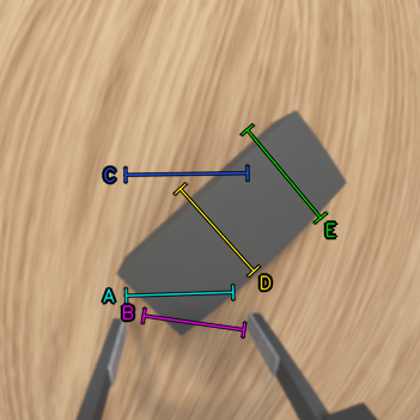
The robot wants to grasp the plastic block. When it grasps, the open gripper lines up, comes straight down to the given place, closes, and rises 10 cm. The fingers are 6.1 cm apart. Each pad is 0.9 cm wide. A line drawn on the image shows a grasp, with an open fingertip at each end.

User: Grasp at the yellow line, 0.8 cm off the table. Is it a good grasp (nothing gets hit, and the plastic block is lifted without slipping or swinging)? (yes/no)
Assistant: yes
